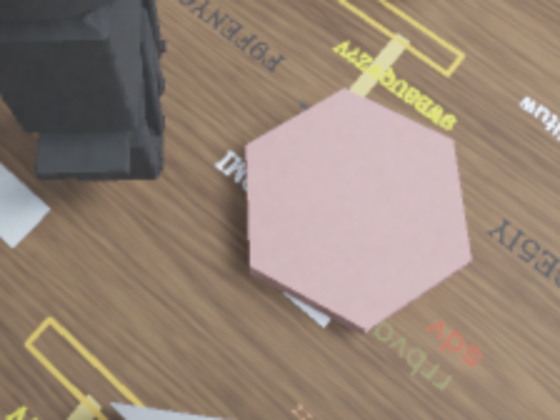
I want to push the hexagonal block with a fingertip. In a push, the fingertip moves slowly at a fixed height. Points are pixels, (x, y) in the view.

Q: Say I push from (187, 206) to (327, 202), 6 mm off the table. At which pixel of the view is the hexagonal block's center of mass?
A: (352, 205)

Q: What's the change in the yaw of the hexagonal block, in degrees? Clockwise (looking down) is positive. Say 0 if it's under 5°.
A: 0
